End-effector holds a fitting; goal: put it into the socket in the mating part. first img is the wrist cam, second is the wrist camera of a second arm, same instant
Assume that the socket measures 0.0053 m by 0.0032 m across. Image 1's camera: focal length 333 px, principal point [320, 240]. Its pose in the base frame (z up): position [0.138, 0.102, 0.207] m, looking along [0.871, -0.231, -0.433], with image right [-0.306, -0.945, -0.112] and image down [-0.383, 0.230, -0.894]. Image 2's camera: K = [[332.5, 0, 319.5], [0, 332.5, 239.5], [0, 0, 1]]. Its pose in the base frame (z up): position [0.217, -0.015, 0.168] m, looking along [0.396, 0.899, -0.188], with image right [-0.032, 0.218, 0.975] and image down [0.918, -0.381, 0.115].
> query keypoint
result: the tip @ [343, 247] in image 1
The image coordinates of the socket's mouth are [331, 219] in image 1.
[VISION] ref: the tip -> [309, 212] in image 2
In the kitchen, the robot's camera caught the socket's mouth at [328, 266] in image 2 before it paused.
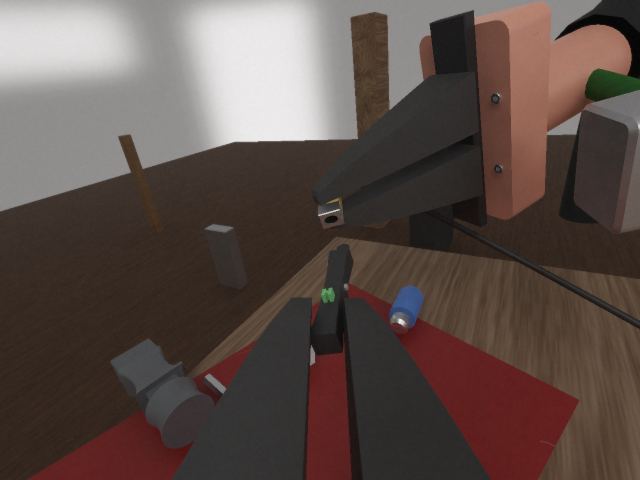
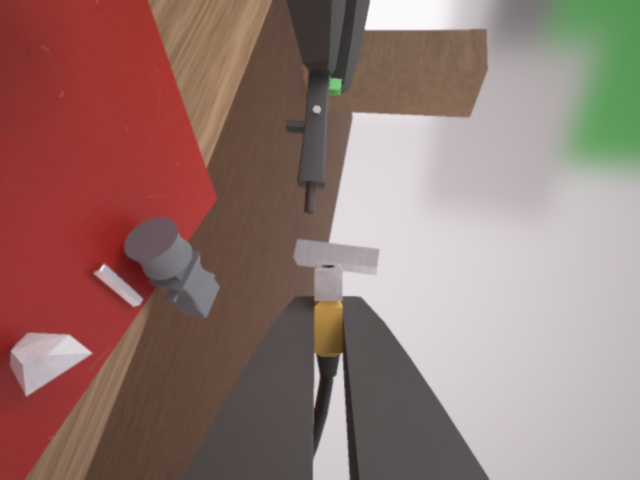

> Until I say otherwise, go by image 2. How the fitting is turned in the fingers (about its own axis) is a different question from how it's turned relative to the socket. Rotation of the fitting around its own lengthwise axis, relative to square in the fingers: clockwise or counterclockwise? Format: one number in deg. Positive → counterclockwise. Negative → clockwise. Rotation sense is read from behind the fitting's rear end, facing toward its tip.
19.2

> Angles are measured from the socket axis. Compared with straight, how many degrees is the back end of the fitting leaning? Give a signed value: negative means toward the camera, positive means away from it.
+7.4°

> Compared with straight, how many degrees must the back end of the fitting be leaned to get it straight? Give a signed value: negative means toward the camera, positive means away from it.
-7.4°

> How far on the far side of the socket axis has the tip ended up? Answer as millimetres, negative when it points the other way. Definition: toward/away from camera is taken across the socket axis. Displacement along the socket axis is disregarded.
-3.0

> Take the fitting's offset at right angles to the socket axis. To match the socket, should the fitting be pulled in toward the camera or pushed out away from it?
Pushed out
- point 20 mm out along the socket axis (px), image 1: [332, 246]
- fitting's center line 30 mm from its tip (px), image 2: [317, 101]
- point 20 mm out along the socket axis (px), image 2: [328, 192]
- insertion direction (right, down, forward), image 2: [0.00, 1.00, 0.06]
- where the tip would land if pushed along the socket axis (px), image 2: [309, 267]
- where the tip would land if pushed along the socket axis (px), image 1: [341, 228]
